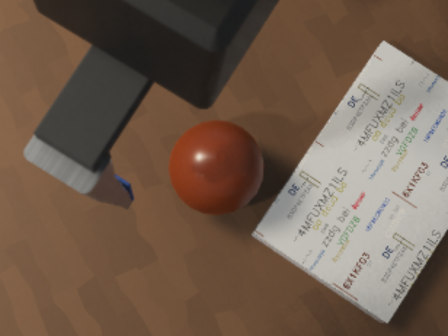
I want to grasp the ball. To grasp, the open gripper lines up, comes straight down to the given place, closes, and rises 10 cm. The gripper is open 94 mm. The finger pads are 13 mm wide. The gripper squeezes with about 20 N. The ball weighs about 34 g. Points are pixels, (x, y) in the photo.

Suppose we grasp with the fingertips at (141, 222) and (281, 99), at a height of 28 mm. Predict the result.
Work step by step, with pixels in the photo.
Way in: clear.
The fingers overlap it by 20 mm from their tips.
Width at the pads: 46 mm
Once gripped, the pads press on it about 10° from head-on.
Weight: about 34 g
Center of mass: (216, 168), 4 mm horizontally from the middle of where it's gripped
The pads can hold that.
Answer: It's held firmly, and lifts cleanly.
